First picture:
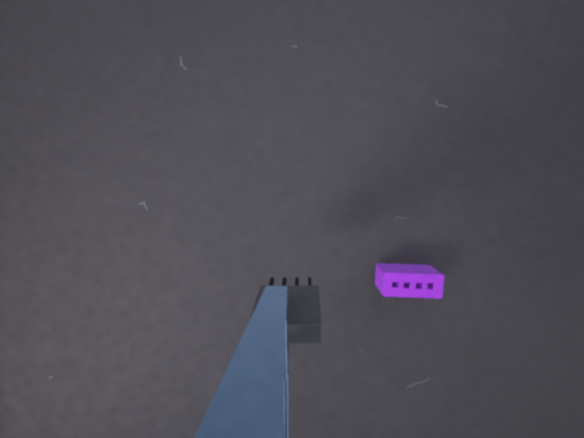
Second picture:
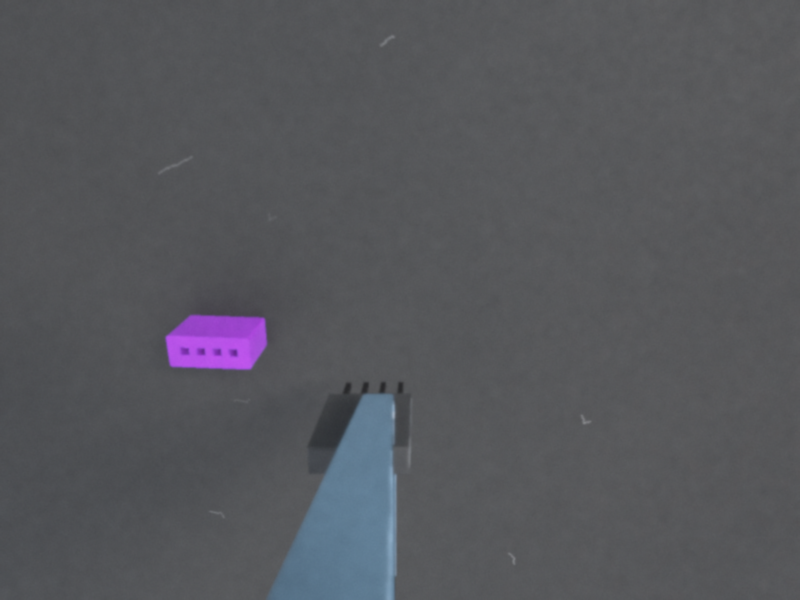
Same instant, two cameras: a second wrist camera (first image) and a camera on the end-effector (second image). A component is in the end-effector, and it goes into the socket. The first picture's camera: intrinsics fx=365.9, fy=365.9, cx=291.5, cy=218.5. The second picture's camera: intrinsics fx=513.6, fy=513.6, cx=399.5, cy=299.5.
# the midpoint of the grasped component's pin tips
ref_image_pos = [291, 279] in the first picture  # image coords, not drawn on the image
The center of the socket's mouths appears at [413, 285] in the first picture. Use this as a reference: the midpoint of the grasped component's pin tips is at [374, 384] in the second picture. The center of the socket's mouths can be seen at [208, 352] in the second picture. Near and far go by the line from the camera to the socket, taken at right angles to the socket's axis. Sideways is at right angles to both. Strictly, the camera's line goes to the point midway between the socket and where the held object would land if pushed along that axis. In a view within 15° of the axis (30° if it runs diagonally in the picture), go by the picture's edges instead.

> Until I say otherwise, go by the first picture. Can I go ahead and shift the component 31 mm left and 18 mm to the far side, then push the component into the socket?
No. That move goes the wrong way. Swing the component's tail end 3.1° right and 5.8° to the near side, pivoting on its leading end. Turn it 2.7° clockwise, as seen from its tail end. Shift the component 31 mm right and 18 mm to the far side. Then slide it straight in.
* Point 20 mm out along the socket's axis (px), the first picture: [437, 310]
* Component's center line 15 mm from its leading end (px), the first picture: [288, 303]
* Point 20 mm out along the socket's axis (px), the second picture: [164, 402]
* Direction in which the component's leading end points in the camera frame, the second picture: [0.04, -0.23, 0.97]
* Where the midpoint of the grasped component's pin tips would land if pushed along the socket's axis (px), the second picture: [377, 369]
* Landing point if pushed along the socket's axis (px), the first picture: [291, 272]
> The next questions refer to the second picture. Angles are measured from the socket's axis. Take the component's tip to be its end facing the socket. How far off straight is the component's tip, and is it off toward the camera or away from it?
5.9°, away from the camera
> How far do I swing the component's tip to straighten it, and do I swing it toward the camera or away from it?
5.9°, toward the camera
